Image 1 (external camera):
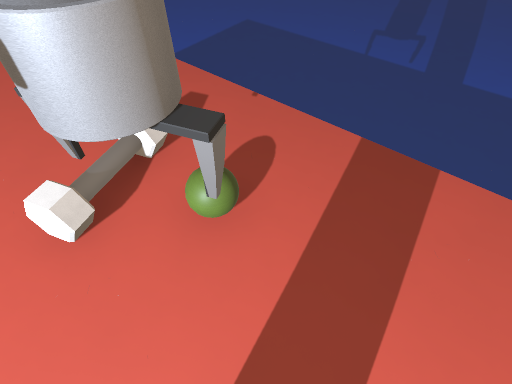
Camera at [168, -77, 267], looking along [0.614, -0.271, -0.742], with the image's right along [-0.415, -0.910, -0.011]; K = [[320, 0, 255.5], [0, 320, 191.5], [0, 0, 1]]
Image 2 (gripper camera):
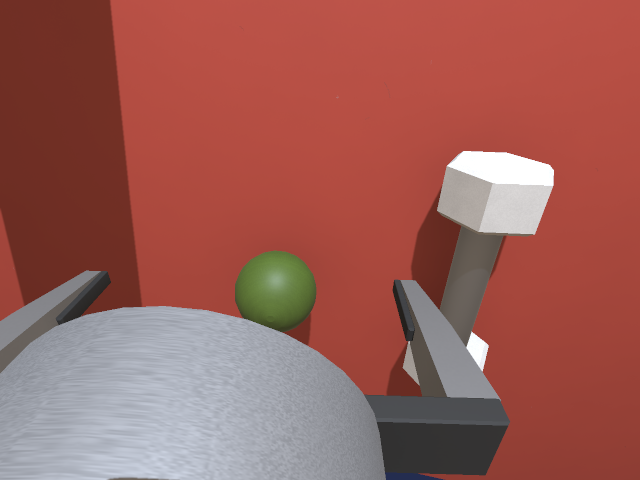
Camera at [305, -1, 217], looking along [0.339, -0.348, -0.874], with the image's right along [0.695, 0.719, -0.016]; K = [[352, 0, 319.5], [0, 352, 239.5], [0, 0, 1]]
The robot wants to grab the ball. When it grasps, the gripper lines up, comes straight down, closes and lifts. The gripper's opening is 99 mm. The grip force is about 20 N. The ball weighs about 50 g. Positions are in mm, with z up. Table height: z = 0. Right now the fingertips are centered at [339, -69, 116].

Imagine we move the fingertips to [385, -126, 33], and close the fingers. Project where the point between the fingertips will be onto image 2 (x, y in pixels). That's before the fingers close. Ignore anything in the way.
[271, 296]

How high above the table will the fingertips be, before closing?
33 mm

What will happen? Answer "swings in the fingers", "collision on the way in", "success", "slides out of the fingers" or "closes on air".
success

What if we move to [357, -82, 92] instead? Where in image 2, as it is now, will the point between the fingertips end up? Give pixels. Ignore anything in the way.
[272, 289]

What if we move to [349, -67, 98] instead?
[282, 264]
